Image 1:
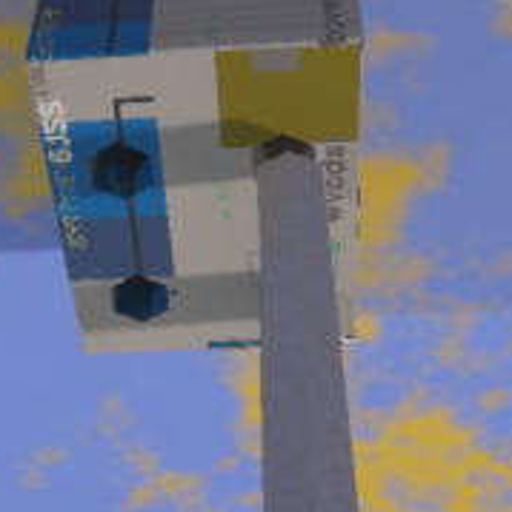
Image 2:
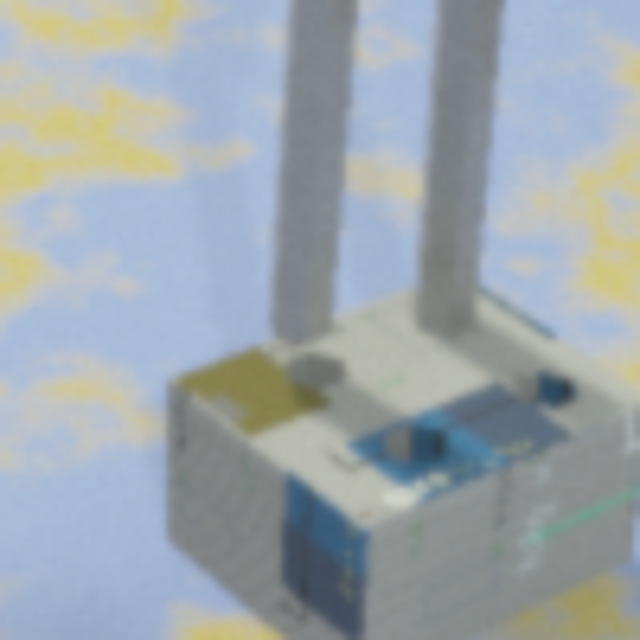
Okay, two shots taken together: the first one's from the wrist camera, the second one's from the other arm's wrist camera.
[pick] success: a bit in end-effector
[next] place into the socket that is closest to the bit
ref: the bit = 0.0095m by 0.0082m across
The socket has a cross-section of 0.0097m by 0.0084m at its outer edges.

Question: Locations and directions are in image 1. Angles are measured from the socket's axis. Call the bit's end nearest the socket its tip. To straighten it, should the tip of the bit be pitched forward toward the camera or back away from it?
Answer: The tip should be pitched back away from the camera.
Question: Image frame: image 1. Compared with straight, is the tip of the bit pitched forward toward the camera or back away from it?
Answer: The tip is pitched forward toward the camera.
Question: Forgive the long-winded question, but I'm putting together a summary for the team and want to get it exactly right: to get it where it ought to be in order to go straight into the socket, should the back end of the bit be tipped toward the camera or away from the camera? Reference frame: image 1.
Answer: Toward
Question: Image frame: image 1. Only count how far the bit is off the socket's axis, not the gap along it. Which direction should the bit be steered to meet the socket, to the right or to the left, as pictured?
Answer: It should be steered to the left.
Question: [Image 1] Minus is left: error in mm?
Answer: 0.6 mm
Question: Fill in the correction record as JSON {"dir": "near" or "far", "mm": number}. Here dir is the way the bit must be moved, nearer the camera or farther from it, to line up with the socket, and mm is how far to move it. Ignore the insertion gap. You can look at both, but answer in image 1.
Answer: {"dir": "far", "mm": 2.7}
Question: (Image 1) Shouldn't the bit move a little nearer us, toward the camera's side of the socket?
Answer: No
